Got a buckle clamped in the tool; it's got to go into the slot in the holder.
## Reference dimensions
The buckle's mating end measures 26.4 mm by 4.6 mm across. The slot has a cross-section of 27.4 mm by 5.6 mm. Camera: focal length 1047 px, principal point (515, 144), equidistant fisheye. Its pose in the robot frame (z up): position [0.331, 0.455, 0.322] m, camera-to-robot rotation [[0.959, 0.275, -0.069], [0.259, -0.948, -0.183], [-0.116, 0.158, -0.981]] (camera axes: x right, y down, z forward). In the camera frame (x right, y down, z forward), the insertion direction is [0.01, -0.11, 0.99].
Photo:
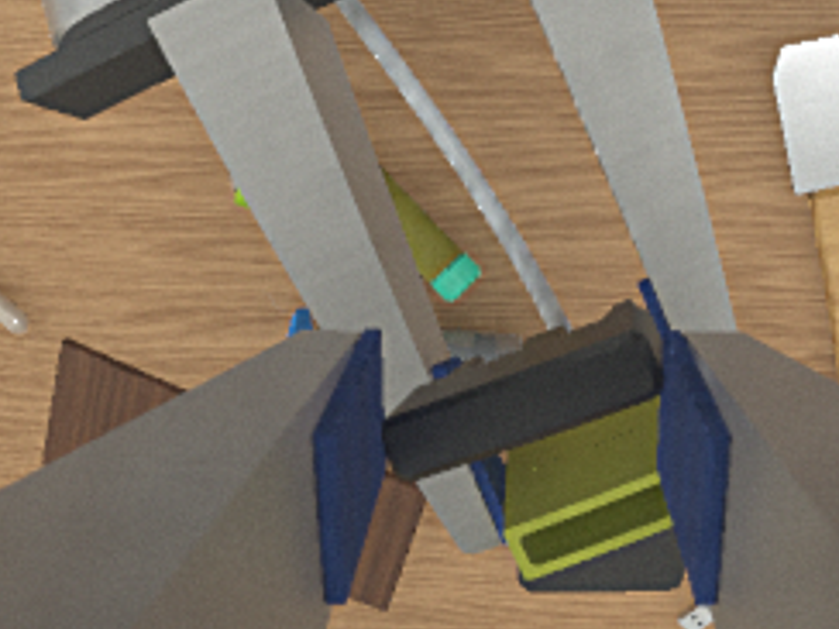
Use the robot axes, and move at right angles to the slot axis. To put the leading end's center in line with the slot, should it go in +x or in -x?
+x

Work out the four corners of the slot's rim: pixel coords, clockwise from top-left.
(517, 537), (699, 466), (712, 498), (532, 568)

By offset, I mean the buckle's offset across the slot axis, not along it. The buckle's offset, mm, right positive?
-5 mm

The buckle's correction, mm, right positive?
5 mm

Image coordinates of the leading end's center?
(552, 346)

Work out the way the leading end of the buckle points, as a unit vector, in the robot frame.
[0.07, -0.12, -0.99]

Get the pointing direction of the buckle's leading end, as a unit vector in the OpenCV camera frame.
[0.15, -0.02, 0.99]

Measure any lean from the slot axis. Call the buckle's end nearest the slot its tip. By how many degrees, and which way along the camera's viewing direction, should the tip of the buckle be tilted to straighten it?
6° toward the camera

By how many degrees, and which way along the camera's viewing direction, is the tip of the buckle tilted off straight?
6° away from the camera

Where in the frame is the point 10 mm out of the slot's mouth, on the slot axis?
(620, 552)

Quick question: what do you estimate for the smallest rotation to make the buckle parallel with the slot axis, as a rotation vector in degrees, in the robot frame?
[3, 9, -1]

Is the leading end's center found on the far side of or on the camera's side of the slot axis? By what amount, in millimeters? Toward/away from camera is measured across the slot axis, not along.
Camera's side, 27 mm

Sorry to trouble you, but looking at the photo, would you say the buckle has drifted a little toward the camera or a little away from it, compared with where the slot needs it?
toward

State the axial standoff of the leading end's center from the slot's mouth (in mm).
2 mm

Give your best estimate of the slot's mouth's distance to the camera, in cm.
15.0 cm

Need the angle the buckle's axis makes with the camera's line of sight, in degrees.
14°

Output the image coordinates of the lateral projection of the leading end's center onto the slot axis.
(615, 523)

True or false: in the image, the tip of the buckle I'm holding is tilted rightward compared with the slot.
True

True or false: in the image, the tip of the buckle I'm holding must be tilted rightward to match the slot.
False

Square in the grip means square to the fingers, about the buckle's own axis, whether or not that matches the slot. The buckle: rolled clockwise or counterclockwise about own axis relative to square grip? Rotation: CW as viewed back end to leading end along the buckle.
Counterclockwise

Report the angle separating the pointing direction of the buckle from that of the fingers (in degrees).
10°

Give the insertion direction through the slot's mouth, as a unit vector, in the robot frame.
[-0.09, -0.07, -0.99]

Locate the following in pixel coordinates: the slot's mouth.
(615, 519)
